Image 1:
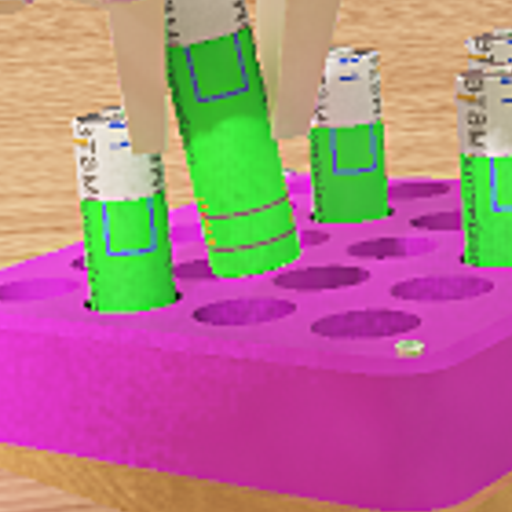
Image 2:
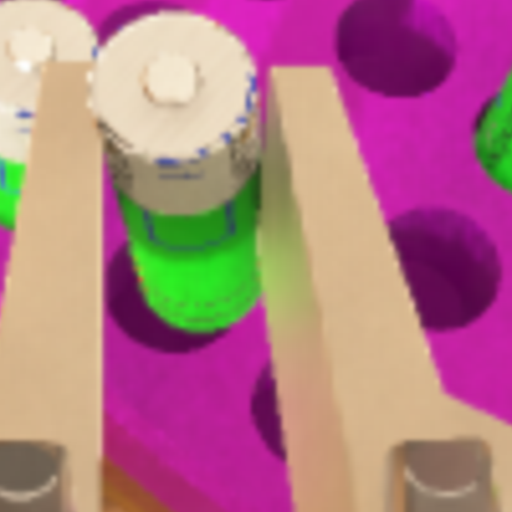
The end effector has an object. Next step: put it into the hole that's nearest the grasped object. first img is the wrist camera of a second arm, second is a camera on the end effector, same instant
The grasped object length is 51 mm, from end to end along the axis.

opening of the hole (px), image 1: (243,311)
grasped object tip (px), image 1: (257,263)
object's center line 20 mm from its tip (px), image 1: (229,141)
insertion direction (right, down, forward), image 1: [0.11, 0.97, 0.21]
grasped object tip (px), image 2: (203,272)
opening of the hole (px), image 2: (174,287)
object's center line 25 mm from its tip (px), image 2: (189,192)
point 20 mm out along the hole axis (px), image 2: (187,226)
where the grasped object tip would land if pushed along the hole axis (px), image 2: (197,294)
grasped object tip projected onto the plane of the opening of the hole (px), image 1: (261,310)
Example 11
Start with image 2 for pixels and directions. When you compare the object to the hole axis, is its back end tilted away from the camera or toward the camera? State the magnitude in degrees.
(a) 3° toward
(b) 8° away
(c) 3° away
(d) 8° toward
a
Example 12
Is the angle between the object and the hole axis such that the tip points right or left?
right
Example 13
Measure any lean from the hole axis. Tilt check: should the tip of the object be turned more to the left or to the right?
left
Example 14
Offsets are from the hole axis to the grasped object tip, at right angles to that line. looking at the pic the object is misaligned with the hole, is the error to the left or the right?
to the right
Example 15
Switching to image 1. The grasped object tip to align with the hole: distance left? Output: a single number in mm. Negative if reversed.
2.8
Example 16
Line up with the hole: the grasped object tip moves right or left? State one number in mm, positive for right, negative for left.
-2.8
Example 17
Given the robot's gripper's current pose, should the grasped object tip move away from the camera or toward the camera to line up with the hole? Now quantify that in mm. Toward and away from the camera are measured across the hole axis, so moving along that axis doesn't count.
0.6 mm away
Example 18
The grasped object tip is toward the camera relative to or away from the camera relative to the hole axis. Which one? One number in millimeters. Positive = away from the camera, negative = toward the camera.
-0.6
